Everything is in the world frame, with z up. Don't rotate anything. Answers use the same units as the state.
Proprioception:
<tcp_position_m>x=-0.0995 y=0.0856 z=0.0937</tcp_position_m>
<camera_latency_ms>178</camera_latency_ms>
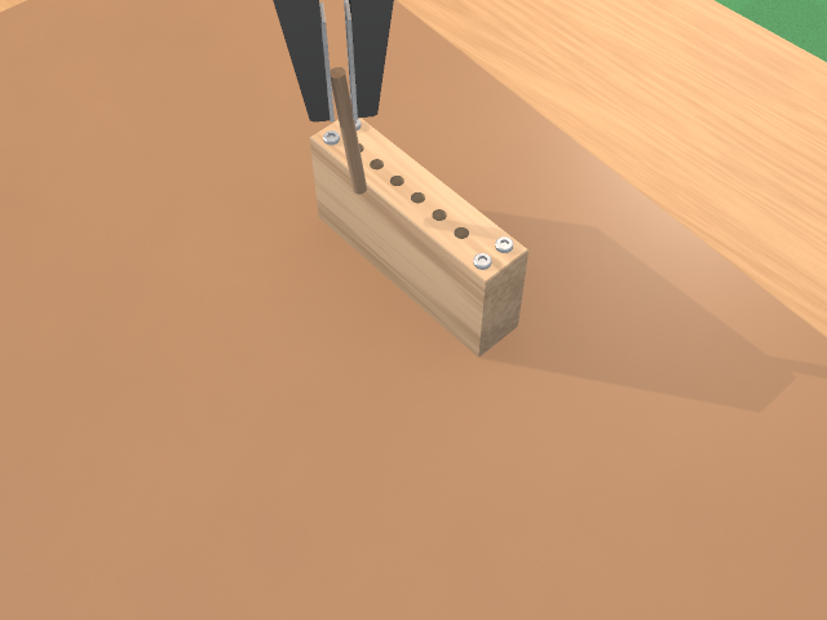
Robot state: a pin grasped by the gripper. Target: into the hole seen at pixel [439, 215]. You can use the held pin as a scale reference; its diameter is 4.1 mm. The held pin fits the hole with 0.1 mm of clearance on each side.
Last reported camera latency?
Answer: 178 ms
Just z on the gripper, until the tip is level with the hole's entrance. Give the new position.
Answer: x=-0.0995 y=0.0856 z=0.0843
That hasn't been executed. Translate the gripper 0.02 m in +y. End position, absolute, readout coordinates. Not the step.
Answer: x=-0.0995 y=0.1056 z=0.0937
